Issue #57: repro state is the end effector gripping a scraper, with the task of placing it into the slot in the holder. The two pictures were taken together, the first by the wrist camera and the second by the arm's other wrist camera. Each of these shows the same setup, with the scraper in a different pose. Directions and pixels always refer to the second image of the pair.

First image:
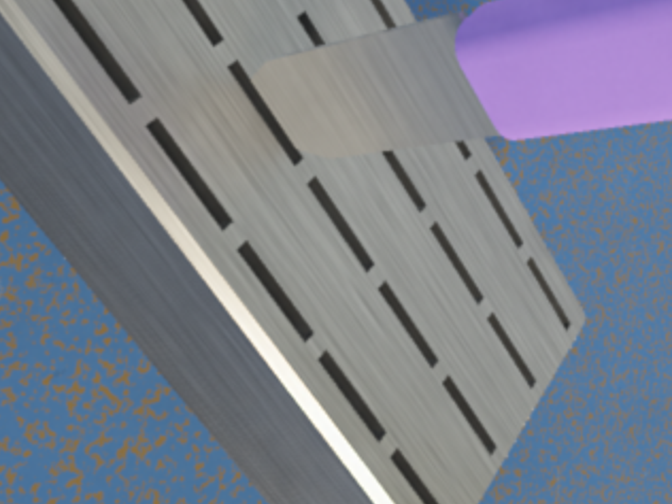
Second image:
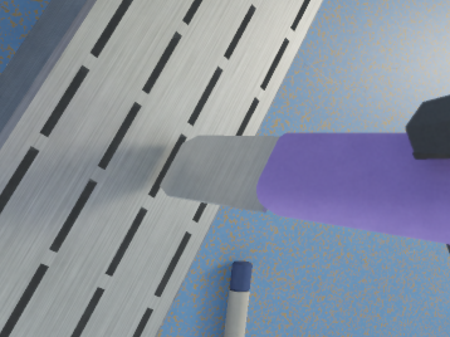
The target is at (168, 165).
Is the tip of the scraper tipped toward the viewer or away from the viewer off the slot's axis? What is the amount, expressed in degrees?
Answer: 0°
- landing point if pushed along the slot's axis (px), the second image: (168, 164)
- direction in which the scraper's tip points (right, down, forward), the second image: [-0.71, -0.08, 0.70]

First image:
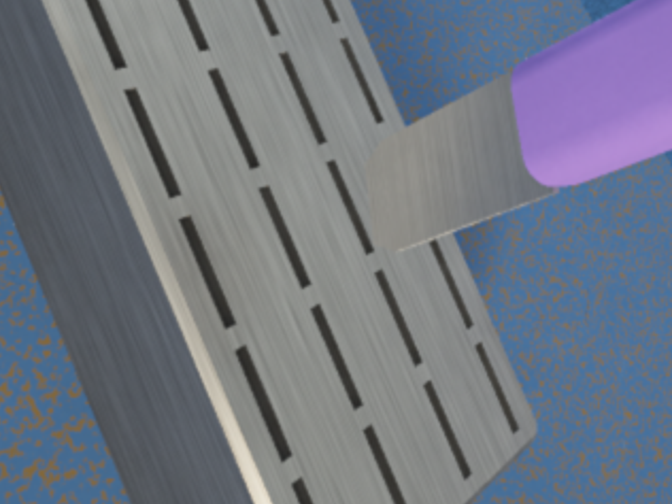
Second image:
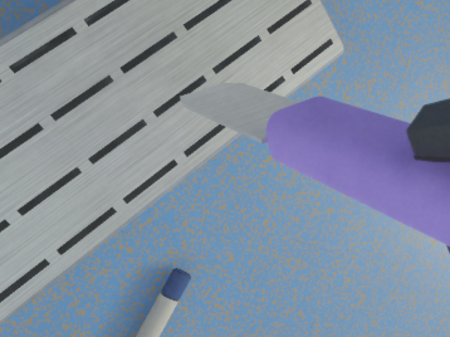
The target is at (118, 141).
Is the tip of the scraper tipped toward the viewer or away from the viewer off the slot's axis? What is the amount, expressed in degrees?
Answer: toward, 7°
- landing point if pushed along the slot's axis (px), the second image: (178, 87)
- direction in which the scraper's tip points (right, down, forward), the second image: [-0.62, -0.30, 0.73]

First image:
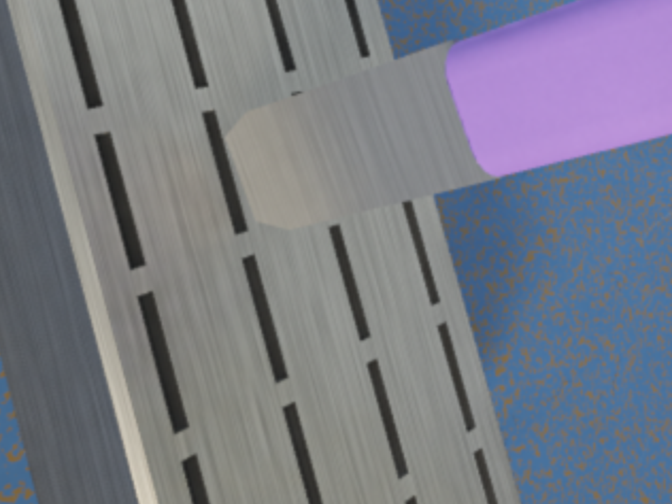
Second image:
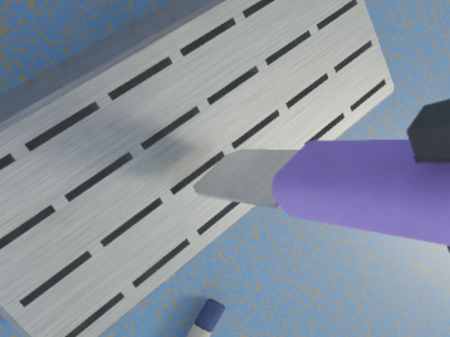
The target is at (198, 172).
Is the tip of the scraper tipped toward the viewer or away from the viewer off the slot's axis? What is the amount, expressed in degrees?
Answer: away, 6°
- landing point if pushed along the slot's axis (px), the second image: (203, 168)
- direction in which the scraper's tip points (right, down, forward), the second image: [-0.62, -0.06, 0.78]

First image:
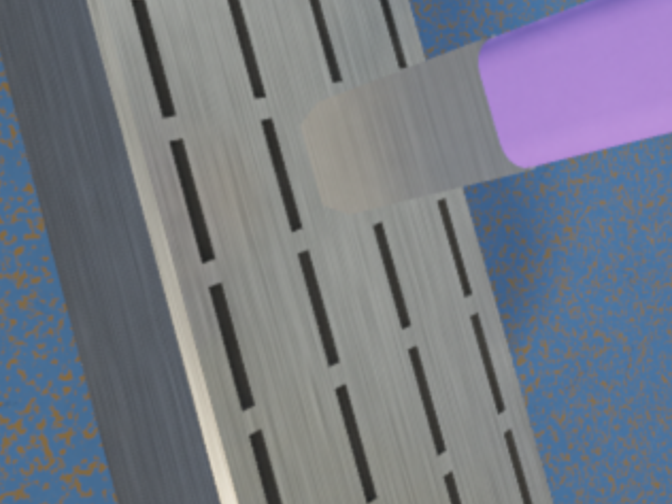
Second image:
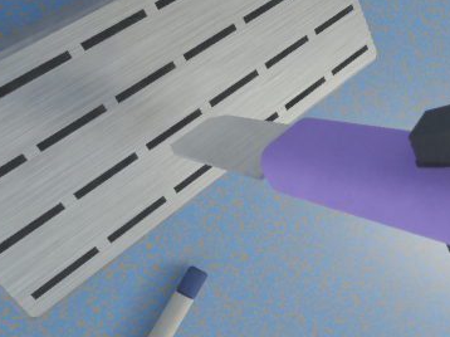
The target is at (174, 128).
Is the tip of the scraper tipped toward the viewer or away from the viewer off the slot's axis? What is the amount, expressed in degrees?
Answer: 0°
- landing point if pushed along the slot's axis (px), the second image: (174, 128)
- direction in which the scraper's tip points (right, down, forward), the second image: [-0.66, -0.18, 0.73]
